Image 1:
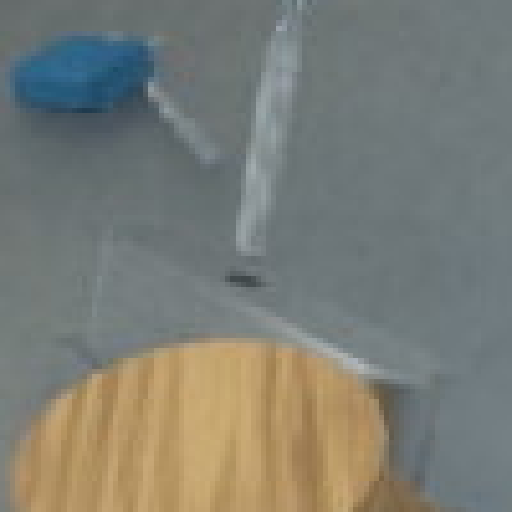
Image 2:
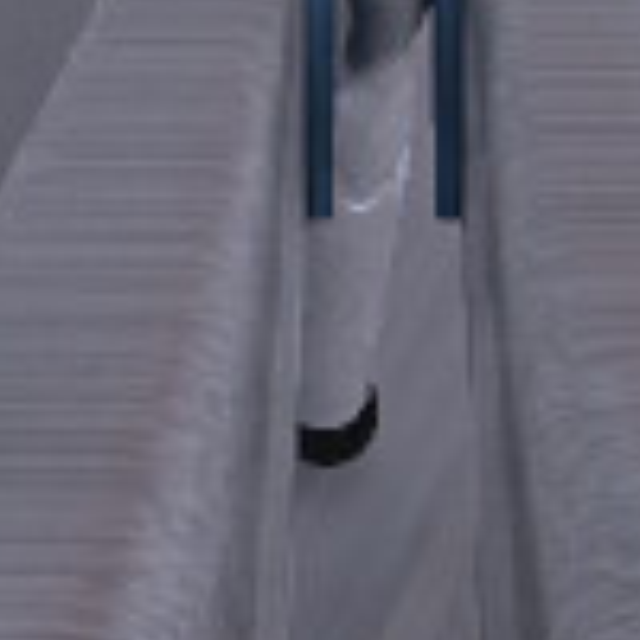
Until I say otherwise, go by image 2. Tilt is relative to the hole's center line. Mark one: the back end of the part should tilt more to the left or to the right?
left

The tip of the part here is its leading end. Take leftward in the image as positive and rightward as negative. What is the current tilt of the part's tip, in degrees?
3°

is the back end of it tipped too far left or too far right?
right

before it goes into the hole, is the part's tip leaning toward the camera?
no

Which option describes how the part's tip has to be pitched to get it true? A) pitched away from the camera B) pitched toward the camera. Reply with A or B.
B
